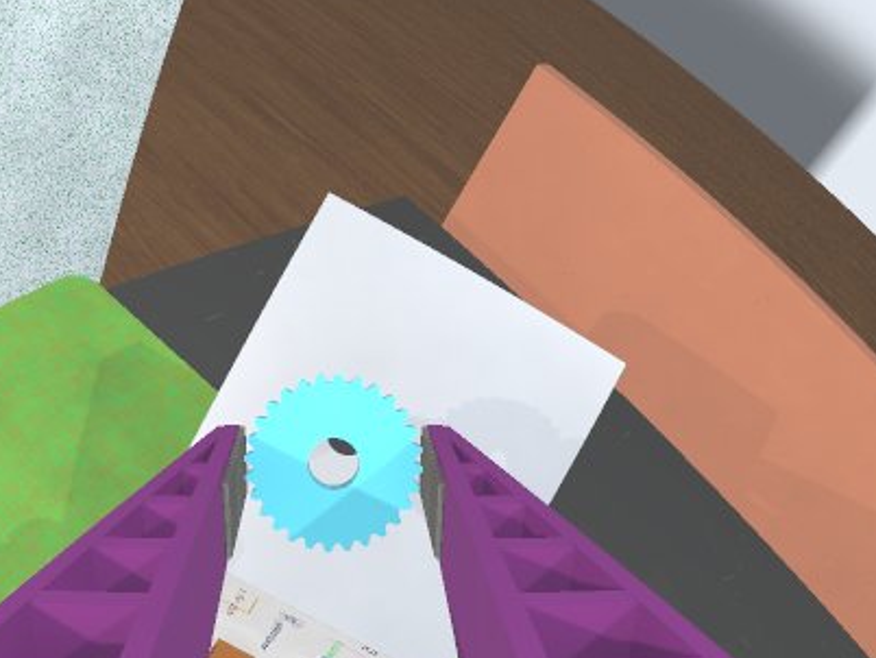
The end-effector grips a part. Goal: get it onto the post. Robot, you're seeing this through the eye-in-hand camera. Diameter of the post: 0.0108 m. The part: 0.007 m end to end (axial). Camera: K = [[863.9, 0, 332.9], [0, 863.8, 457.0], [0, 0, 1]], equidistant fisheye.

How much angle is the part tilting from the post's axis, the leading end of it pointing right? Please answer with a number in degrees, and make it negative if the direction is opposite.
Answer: 0

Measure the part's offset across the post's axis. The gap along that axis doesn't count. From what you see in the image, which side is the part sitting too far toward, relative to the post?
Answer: The left

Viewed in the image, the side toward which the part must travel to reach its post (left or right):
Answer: Right

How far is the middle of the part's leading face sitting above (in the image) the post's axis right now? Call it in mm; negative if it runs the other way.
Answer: -3.4

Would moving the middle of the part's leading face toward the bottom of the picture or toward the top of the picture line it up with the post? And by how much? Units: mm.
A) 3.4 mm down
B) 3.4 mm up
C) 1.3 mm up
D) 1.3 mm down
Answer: B

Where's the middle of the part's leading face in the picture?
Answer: (333, 460)

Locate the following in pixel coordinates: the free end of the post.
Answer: (348, 434)

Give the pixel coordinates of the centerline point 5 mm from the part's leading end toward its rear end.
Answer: (333, 462)

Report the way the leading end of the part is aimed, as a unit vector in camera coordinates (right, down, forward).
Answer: [0.00, -0.11, 0.99]

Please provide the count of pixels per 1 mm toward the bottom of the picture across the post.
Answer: 4.0

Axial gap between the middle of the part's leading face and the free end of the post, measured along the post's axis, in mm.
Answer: Hard to tell when looking along the axis: about 20 to 42 mm. A side view would settle it.

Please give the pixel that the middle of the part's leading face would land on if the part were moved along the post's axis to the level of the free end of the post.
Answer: (333, 447)

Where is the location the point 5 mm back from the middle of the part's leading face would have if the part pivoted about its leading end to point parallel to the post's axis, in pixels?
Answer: (333, 462)

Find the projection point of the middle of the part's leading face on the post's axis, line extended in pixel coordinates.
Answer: (350, 444)
